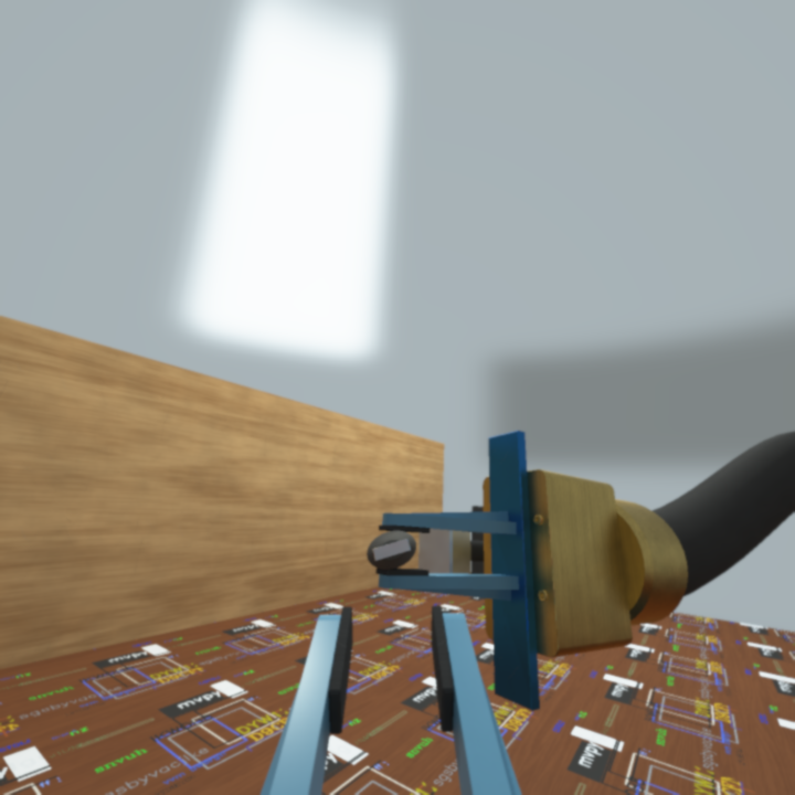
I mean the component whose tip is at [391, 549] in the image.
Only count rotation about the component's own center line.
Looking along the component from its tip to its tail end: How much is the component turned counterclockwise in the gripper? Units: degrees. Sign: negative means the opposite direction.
+19

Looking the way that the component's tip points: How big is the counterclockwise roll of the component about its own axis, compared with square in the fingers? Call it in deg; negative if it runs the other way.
-19

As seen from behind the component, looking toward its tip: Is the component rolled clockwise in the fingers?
Yes

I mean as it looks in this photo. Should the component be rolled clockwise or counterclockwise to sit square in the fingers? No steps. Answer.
Clockwise
